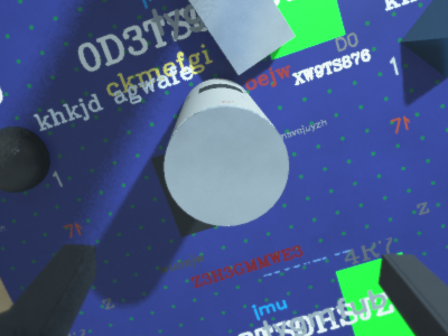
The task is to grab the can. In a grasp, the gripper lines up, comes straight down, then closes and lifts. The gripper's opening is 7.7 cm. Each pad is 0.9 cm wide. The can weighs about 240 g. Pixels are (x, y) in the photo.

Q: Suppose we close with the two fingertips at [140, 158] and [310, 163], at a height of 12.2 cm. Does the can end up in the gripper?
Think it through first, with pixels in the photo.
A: Way in: clear.
The fingers overlap it by 1.2 cm from their tips.
Width at the pads: 5.2 cm
Once gripped, the pads press on it head-on.
Weight: about 240 g
Center of mass: [221, 133], 0.1 cm horizontally from the middle of where it's gripped
The pads can hold that.
Answer: Yes.
